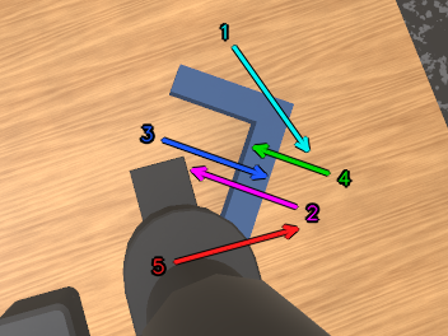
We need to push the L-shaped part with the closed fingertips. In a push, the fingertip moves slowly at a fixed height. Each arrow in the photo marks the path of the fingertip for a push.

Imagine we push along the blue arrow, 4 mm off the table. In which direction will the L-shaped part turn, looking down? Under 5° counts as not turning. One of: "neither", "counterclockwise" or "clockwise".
counterclockwise
